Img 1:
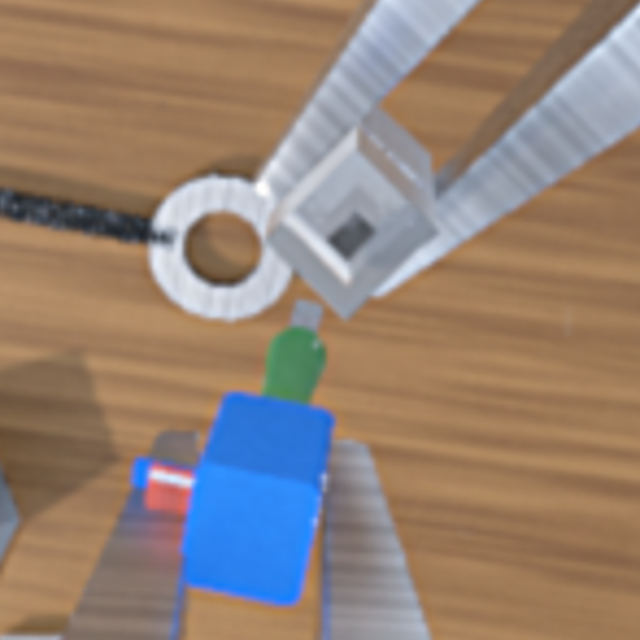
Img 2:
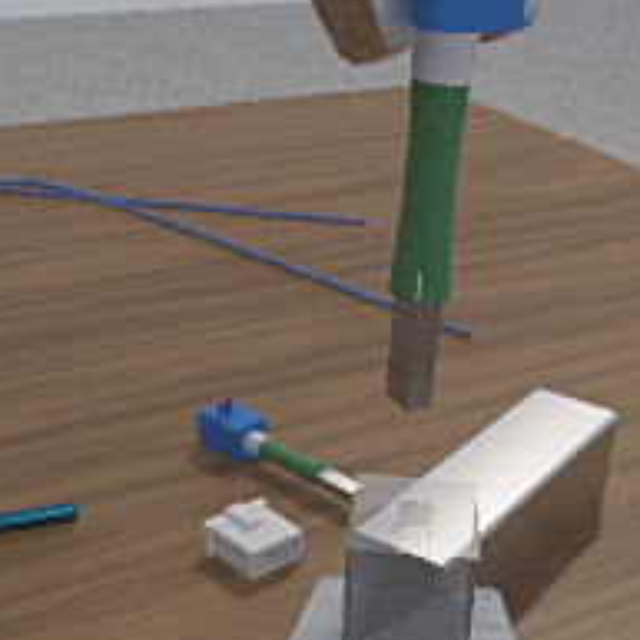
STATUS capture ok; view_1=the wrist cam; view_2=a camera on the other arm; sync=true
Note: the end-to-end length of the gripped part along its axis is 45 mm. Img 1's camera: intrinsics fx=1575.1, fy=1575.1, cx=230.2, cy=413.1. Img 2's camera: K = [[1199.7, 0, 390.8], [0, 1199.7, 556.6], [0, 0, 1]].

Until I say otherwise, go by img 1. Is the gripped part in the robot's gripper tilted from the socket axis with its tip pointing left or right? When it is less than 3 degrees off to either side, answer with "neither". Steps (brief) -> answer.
Tip at [306, 320]
30 mm back along its center line: [271, 448]
If it were straight, that would be at [289, 449]
The difference has a component of 17.6 px left
At about 13.44 px/mm, that's 17.6 / 13.44 = 1.3 mm
Its rear end leans asin(1.3 / 30) = 2° that way, so its tip points right
=> neither
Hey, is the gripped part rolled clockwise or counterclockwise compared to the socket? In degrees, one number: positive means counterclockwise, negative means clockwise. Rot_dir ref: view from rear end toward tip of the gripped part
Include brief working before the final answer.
Across its tip, its midline runs from [293, 318] to [320, 323]
Matched to the socket, that would run from [297, 311] to [316, 329]
So it's rolled about 34° counterclockwise
=> 34
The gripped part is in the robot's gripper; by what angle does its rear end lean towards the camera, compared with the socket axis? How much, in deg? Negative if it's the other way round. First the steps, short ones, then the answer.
If it were straight, the gripped part would be seen about 19° from end-on
It's seen about 19° from end-on
Its rear end leans 19 - 19 = 0°
=> 0
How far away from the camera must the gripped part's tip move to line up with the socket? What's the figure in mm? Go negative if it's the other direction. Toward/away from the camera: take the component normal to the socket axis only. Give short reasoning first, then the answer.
Img 1: tip at [306, 320], socket at [351, 236]
Img 2: tip at [407, 400], socket at [414, 514]
Let g be the gap along the axis, d the offset away from img 1's camera, and s the offset to the right in img 1
s ≈ -3.3 mm
In img 1 it looks 7.9 mm out along the axis: 0.27 g + 0.96 d + 0.04 s = 7.9
In img 2 it looks 10.0 mm out along the axis: 0.84 g + 0.42 d - 0.34 s = 10.0
Solving: g = 7.4 mm, d = 6.3 mm
=> -6.3
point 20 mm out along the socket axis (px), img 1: [346, 301]
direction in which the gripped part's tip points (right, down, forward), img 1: [0.13, -0.37, 0.92]
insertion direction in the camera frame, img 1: [0.09, -0.37, 0.92]
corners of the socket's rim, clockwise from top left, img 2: [399, 500], [432, 502], [431, 528], [396, 526]
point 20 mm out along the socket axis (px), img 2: [431, 299]
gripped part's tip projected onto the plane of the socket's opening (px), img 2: [402, 473]
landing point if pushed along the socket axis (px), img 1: [310, 295]
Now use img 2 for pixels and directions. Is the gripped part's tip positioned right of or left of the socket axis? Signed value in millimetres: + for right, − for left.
-1.4
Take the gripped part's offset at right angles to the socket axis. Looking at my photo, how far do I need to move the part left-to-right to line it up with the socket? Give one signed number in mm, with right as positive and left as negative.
+1.4 mm
